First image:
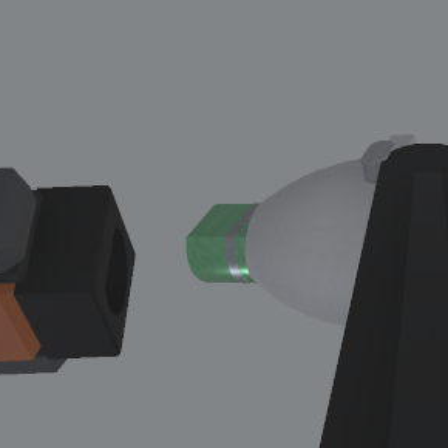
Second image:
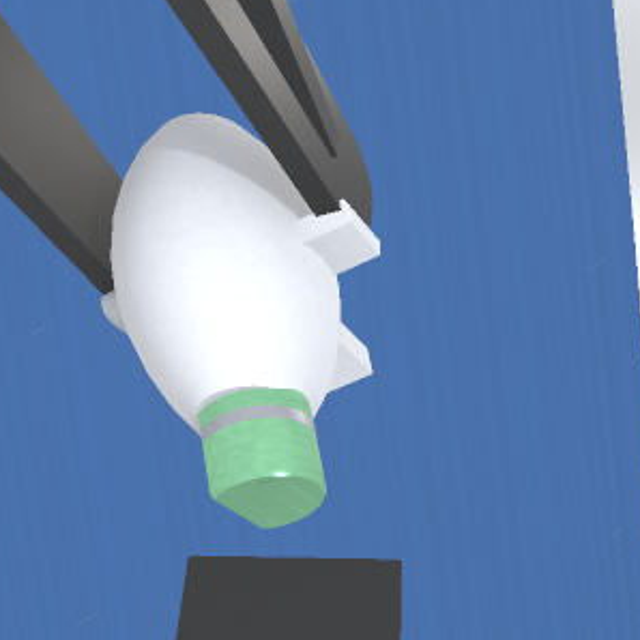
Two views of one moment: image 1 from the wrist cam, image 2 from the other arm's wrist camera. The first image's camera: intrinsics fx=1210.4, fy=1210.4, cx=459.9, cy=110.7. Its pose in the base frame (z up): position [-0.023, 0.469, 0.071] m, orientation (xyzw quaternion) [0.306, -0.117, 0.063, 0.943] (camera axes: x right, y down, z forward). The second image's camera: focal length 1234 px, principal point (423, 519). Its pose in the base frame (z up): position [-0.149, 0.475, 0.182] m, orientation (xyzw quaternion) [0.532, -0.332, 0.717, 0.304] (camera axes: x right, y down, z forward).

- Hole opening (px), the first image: (116, 271)
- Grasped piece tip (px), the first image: (204, 240)
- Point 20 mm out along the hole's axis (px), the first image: (273, 264)
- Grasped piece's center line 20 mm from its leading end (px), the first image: (353, 241)
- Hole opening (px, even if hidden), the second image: (301, 611)
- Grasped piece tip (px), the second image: (267, 503)
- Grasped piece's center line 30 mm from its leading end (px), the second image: (219, 227)
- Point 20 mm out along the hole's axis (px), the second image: (317, 420)
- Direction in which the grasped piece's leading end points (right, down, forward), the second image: [0.21, 0.89, -0.41]
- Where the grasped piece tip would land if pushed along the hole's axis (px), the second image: (254, 620)
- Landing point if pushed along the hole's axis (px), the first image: (111, 244)
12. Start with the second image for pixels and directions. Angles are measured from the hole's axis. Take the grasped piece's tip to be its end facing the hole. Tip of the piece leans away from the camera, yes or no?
Yes
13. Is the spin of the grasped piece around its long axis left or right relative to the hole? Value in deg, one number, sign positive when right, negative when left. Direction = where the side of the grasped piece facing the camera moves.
-26
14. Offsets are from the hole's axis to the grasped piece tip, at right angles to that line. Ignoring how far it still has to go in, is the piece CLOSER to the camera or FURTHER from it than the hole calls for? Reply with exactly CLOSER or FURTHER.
FURTHER
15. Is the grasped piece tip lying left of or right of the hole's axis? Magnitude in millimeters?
Left, 4 mm
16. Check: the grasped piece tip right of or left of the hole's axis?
Left
